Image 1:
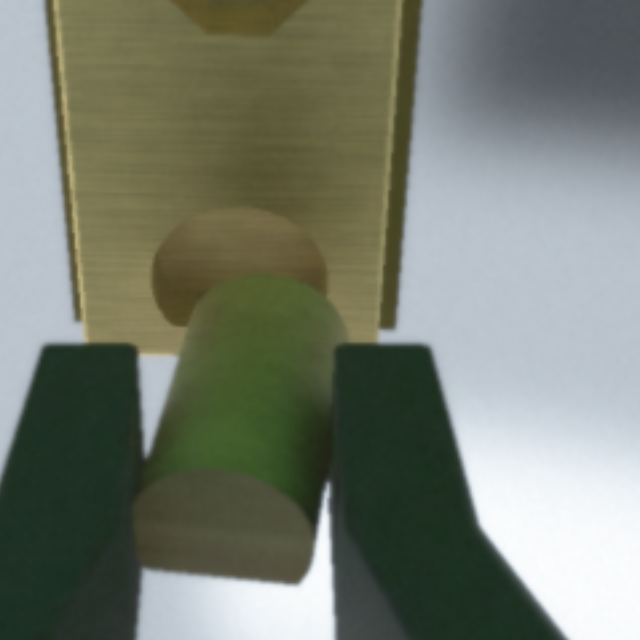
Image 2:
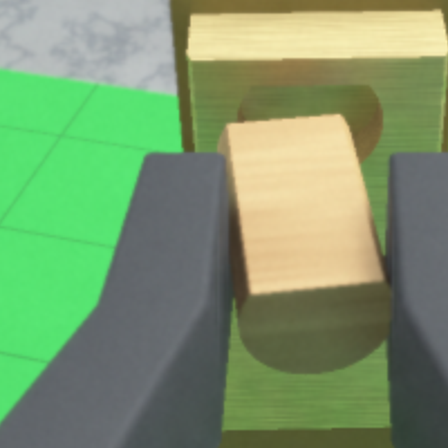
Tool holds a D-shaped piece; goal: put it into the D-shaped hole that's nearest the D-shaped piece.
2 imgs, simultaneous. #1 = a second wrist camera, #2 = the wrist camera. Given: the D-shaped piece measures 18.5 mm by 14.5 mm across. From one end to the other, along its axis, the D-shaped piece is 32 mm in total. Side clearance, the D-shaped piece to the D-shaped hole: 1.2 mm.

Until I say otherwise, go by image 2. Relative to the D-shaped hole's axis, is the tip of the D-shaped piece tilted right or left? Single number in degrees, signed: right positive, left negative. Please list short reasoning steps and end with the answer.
Tip at (284, 150)
30 mm back along its center line: (315, 305)
If it were straight, that would be at (286, 306)
The difference has a component of 28.6 px right
At about 8.55 px/mm, that's 28.6 / 8.55 = 3.3 mm
Its back end leans asin(3.3 / 30) = 6° that way, so its tip points left
Final answer: -6

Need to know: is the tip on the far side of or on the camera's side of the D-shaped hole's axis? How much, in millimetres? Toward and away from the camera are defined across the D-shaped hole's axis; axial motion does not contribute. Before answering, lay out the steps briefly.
Image 2: tip at (284, 150), D-shaped hole at (310, 123)
Image 1: tip at (268, 341), D-shaped hole at (239, 283)
Let g be the gap along the axis, d the offset away from image 2's camera, and s the offset to the right in image 2
s ≈ -3.7 mm
In image 2 it looks 3.5 mm out along the axis: 0.59 g + 0.81 d + 0.01 s = 3.5
In image 1 it looks 6.3 mm out along the axis: 0.57 g - 0.82 d + 0.07 s = 6.3
Solving: g = 8.7 mm, d = -2.0 mm
Final answer: camera's side, 2.0 mm
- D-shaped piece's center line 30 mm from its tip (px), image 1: (225, 523)
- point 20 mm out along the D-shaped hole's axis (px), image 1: (231, 390)
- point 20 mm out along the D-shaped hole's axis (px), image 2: (313, 214)
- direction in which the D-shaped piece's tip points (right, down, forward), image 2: [-0.13, -0.63, 0.76]
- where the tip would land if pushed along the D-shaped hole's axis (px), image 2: (284, 113)
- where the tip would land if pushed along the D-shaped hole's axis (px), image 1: (270, 296)
